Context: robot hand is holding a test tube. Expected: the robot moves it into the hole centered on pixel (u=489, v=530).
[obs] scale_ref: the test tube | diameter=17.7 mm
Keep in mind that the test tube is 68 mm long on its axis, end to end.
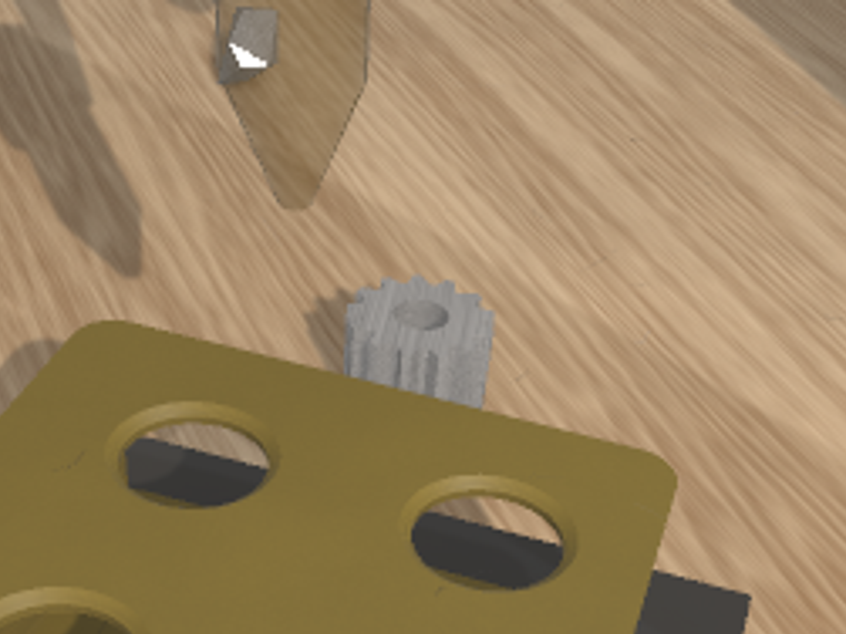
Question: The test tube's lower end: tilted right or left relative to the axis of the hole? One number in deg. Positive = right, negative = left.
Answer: 1
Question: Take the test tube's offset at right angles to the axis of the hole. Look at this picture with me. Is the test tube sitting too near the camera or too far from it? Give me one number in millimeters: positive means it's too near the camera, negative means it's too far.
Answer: -31.8 mm
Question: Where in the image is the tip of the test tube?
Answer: (294, 201)
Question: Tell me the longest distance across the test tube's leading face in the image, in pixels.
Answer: 34
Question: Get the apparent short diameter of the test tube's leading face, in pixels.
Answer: 18
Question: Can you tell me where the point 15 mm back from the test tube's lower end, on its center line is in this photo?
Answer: (293, 81)
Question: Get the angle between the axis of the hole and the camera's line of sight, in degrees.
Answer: 51
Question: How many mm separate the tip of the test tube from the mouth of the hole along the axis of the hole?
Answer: 24.6 mm
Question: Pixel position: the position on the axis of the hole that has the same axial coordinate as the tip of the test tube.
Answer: (517, 361)
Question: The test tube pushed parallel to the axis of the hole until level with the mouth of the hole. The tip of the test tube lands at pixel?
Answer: (291, 370)
